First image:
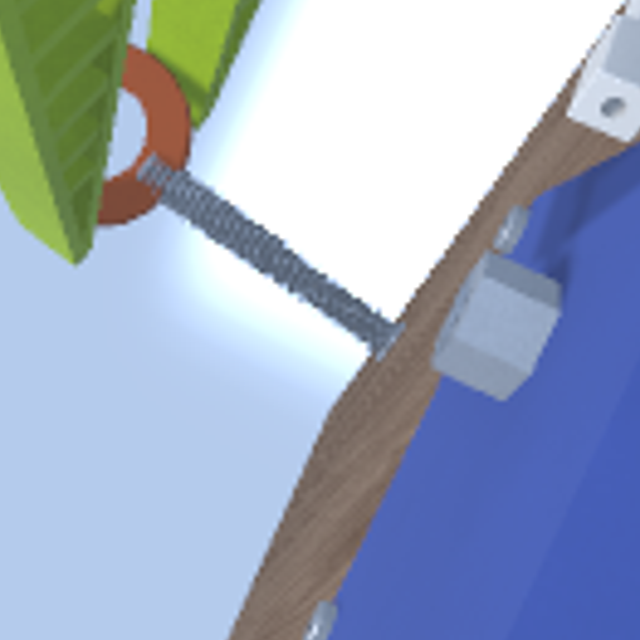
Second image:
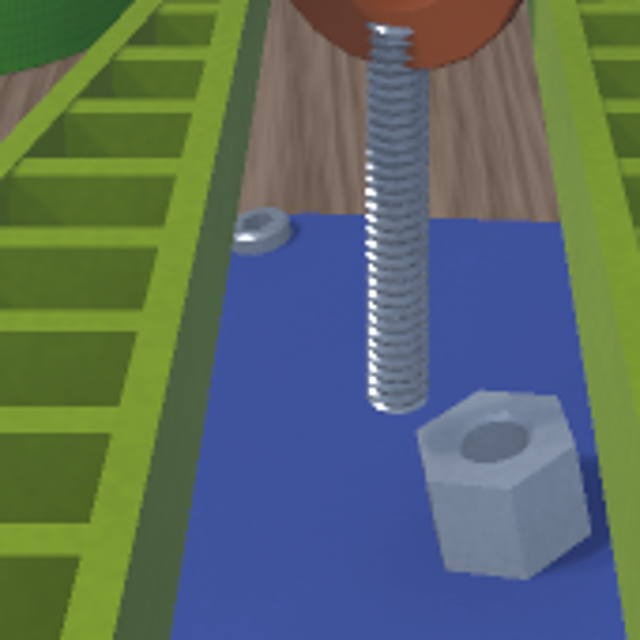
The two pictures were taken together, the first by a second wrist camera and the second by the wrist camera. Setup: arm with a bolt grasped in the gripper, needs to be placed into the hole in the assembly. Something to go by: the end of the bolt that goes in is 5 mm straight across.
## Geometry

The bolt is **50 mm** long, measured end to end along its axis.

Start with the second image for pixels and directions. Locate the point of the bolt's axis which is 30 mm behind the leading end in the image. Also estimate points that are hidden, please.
(397, 40)
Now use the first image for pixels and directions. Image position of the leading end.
(392, 343)
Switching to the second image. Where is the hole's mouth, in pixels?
(494, 437)
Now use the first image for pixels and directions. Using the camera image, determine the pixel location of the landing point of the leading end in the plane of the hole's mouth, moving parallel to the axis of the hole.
(435, 364)
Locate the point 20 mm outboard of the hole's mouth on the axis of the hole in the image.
(282, 222)
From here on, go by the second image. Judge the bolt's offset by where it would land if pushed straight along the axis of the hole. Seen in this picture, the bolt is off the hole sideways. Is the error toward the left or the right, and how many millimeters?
Toward the left, 6.9 mm
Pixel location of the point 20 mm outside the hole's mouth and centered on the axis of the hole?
(450, 206)
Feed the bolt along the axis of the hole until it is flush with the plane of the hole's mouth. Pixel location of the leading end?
(408, 449)
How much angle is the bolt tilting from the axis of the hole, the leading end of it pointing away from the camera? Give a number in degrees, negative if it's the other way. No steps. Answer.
2
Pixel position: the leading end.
(397, 397)
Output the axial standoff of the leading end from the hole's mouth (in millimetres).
4.6 mm
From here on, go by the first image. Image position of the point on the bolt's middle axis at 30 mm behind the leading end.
(159, 177)
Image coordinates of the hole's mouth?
(459, 307)
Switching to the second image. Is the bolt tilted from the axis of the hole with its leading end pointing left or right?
left
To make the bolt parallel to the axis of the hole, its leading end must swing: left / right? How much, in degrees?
right, 10°
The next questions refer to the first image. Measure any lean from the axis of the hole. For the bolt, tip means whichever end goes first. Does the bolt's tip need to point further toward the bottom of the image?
No
